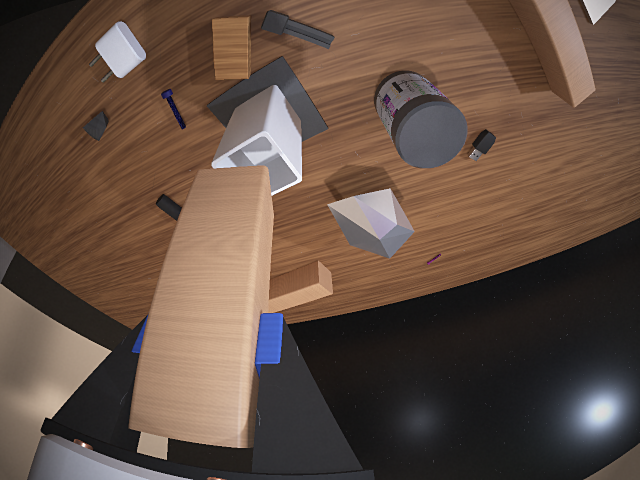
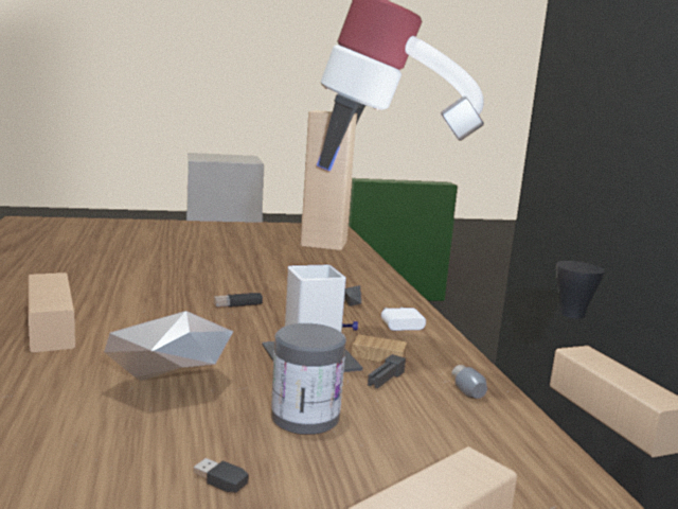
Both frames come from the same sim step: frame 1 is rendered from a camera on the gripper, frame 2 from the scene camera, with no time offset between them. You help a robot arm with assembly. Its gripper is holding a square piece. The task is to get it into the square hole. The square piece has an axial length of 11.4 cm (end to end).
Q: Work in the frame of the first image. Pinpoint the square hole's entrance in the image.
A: (256, 171)
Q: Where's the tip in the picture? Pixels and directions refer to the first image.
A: (236, 195)
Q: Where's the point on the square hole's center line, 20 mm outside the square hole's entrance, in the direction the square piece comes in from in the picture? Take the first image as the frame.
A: (252, 193)
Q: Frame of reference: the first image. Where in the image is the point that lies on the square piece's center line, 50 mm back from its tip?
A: (220, 277)
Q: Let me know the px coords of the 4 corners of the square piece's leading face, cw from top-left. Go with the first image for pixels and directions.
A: (195, 169), (267, 165), (274, 218), (212, 220)
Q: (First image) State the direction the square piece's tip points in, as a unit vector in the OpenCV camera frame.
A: [-0.04, -0.77, 0.64]
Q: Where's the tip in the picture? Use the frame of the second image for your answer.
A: (324, 243)
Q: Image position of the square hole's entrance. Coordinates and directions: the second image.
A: (316, 272)
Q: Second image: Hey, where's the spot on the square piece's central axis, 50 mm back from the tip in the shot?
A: (327, 187)
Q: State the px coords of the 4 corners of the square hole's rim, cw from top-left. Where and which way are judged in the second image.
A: (290, 267), (328, 265), (343, 277), (303, 279)
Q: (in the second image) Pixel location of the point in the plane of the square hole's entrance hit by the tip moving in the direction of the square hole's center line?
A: (322, 270)
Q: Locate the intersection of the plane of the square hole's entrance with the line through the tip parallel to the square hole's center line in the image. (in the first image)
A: (243, 167)
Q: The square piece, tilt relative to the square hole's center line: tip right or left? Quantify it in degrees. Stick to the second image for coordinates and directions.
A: 0°
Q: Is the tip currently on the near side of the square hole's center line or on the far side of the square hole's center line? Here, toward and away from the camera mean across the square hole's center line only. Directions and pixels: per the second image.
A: Far side
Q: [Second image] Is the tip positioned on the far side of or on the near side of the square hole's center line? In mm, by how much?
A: Far side, 6.7 mm
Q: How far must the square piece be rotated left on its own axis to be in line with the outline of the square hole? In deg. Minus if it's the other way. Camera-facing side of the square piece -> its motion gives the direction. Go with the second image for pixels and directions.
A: -30
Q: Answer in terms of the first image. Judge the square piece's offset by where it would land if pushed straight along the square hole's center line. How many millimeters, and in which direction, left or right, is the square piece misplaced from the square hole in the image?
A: 8.2 mm, left
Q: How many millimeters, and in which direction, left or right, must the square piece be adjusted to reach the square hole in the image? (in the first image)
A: 8.2 mm, right
